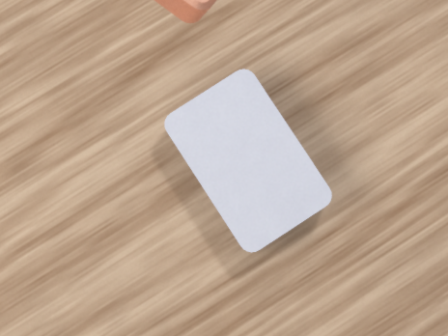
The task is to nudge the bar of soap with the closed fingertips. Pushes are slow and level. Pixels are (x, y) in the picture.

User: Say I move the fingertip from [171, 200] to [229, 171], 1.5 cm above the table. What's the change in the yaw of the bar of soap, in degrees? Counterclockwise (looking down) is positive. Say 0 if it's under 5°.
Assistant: 0
